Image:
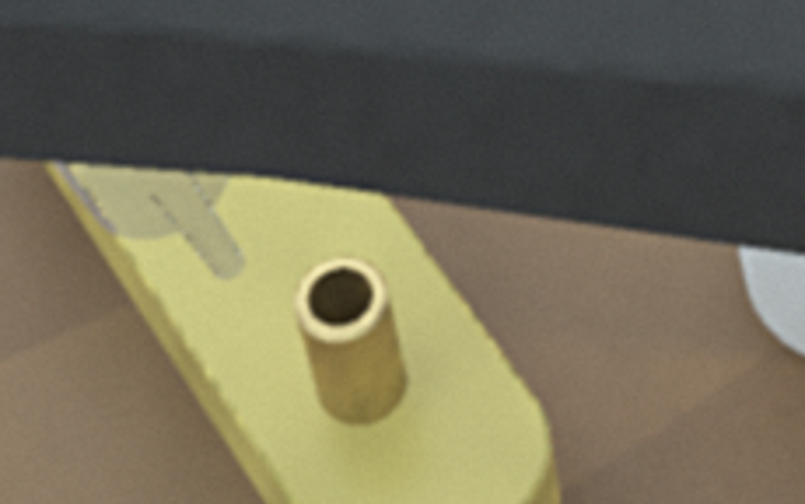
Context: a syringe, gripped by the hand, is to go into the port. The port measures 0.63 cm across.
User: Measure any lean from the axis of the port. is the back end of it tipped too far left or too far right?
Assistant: left
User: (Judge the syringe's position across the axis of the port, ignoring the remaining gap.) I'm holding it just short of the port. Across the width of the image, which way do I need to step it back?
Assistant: To the right.
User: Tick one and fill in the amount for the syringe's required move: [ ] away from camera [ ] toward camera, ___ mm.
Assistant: Toward camera, 3.3 mm
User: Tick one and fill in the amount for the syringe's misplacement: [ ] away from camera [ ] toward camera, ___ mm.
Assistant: Away from camera, 3.3 mm
